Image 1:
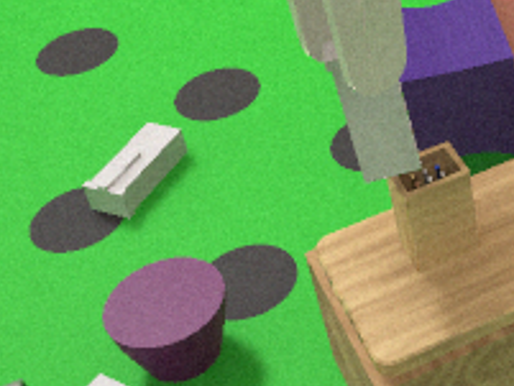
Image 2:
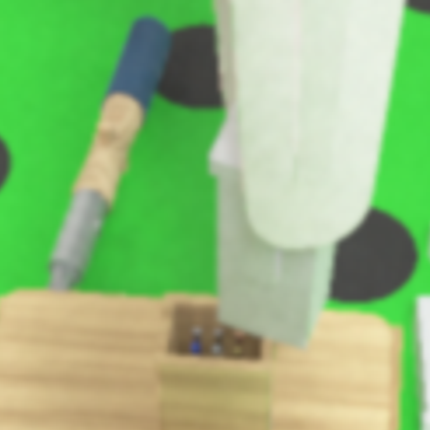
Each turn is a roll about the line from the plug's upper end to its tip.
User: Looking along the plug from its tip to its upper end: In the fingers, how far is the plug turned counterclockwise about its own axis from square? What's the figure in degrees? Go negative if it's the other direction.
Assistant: 28.8
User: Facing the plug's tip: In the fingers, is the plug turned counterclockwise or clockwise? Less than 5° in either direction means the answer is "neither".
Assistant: Counterclockwise
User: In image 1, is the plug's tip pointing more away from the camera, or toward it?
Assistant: Away
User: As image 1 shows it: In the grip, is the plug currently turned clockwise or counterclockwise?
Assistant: Clockwise
